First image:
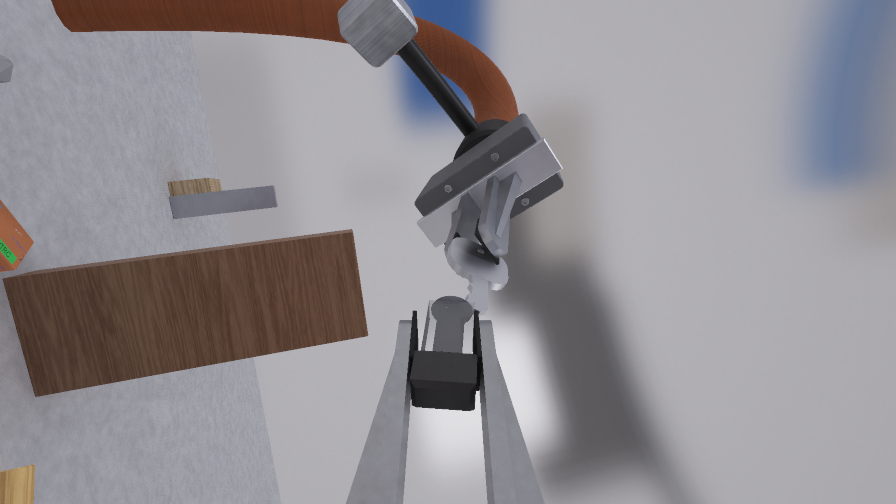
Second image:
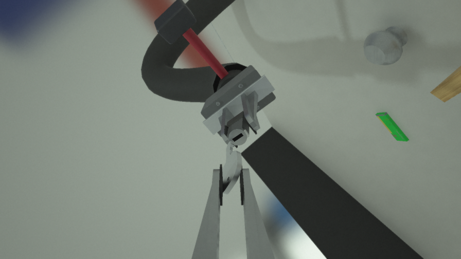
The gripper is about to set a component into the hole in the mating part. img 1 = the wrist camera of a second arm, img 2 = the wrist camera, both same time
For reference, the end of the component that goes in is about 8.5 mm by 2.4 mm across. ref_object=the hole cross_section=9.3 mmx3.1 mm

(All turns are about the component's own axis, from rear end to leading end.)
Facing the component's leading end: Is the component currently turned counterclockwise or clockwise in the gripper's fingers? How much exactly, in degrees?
27° counterclockwise
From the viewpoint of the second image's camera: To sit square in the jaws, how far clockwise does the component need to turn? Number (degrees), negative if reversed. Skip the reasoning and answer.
-27
